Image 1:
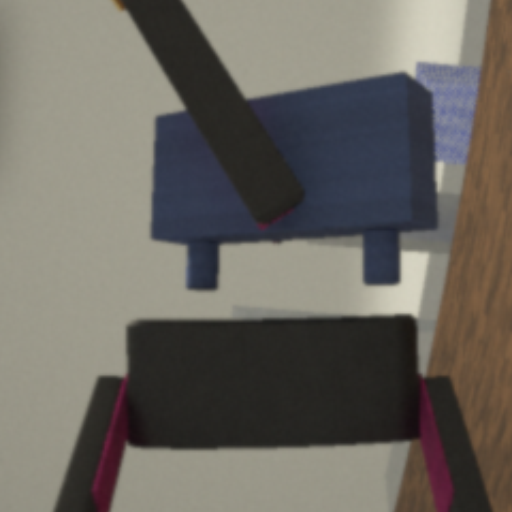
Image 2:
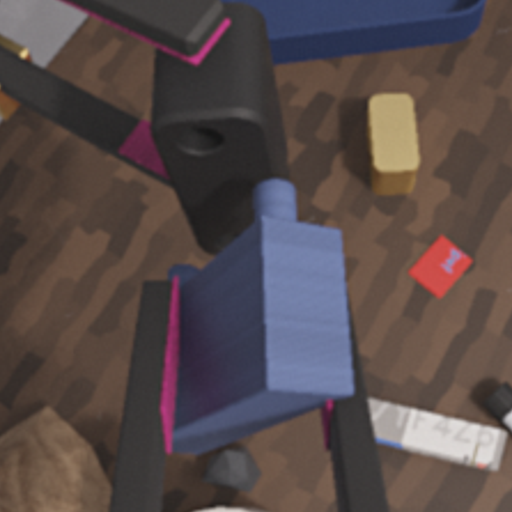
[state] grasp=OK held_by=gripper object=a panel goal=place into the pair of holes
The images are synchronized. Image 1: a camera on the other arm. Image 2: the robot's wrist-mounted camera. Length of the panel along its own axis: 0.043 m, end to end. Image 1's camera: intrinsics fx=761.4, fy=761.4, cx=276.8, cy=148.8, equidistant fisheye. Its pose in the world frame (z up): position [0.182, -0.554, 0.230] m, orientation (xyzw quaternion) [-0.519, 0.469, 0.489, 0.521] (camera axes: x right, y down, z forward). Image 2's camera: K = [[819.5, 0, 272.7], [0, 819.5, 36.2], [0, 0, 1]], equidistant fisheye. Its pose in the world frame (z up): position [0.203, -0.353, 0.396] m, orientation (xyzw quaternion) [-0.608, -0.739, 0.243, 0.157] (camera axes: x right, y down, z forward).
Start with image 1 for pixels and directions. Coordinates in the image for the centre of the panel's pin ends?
[286, 288]
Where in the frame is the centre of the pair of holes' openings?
[270, 318]
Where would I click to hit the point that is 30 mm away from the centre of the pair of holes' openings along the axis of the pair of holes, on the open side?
[267, 186]
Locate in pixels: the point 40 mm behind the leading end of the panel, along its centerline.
[286, 115]
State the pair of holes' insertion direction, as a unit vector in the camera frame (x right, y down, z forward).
[0.02, 0.97, -0.23]
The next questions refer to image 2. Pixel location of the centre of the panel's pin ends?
[224, 232]
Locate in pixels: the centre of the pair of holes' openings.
[219, 198]
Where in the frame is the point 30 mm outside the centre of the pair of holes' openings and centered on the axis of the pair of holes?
[220, 328]
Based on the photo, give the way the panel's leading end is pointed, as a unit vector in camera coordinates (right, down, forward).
[-0.04, -0.79, 0.62]
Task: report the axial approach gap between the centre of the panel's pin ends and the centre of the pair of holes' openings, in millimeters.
6.7 mm
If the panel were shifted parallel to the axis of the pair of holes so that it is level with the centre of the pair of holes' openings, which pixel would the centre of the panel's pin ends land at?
[224, 205]
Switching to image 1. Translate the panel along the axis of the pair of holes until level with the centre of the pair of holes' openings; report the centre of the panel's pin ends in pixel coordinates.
[286, 318]
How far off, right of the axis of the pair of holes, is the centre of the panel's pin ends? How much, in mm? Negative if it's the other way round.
3.5
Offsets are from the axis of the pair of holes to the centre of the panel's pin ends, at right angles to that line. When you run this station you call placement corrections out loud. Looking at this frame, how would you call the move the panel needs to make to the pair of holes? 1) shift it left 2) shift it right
1
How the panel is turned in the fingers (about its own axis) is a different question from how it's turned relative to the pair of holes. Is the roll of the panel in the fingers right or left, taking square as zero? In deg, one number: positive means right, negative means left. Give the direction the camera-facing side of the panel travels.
-26
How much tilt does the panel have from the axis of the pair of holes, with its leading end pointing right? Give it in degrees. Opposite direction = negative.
-2
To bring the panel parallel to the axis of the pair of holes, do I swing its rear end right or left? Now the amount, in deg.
Left, 2°
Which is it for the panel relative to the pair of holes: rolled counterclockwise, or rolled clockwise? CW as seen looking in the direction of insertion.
Clockwise
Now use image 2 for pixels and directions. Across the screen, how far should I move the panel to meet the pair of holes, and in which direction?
1.0 mm to the left
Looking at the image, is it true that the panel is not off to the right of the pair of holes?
No
